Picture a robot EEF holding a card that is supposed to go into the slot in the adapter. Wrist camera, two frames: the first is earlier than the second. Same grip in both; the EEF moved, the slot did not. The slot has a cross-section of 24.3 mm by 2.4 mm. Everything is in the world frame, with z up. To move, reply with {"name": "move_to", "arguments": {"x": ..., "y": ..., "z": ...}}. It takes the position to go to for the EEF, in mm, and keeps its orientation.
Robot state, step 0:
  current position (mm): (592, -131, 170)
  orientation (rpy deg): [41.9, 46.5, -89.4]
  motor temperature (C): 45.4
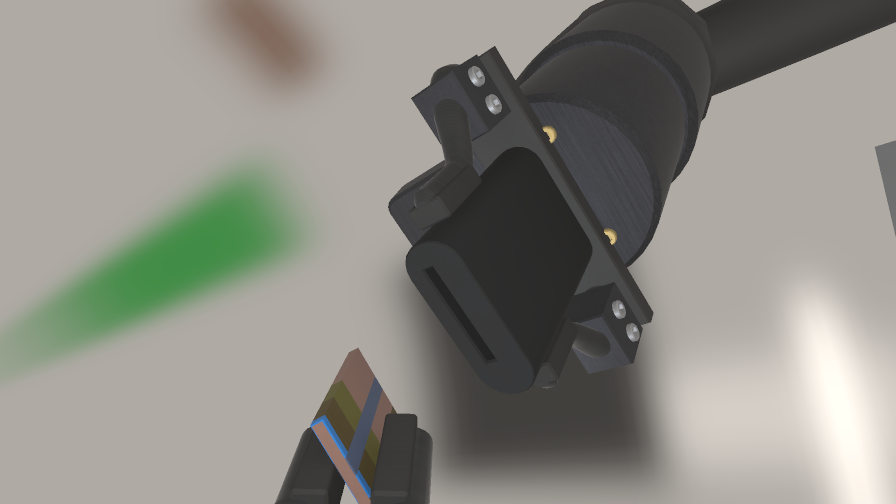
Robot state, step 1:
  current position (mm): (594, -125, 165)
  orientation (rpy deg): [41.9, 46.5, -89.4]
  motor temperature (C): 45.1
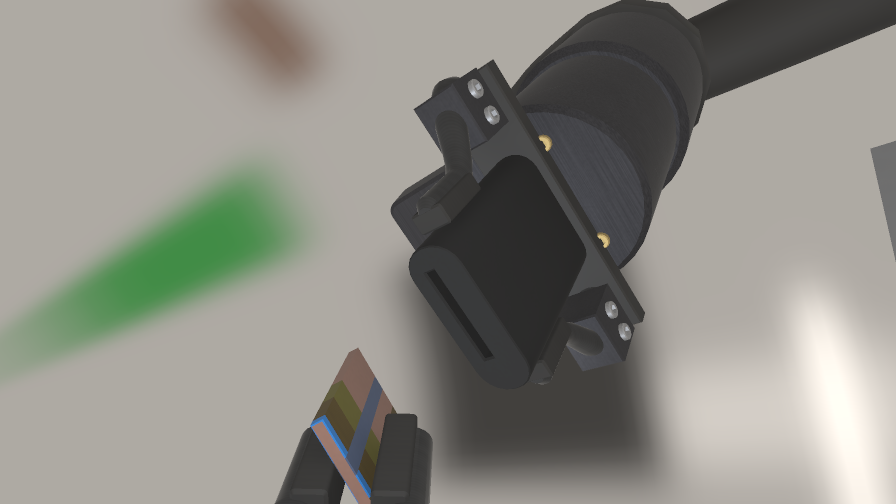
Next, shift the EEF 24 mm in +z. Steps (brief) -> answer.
Now at (594, -125, 165)
Move by (0, 0, 24)
x: 594 + 0 = 594
y: -125 + 0 = -125
z: 165 + 24 = 189
=> {"name": "move_to", "arguments": {"x": 594, "y": -125, "z": 189}}
